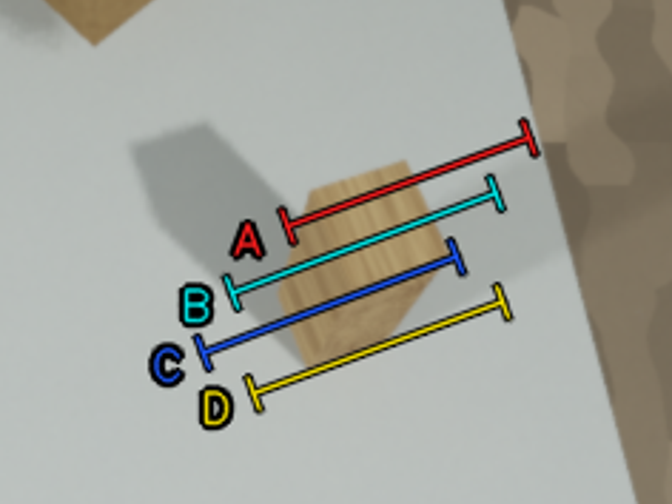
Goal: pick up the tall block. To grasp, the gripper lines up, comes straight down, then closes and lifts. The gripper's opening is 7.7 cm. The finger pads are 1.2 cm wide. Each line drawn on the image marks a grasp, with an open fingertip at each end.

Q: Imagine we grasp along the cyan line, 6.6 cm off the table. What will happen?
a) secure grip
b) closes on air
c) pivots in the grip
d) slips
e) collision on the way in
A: a
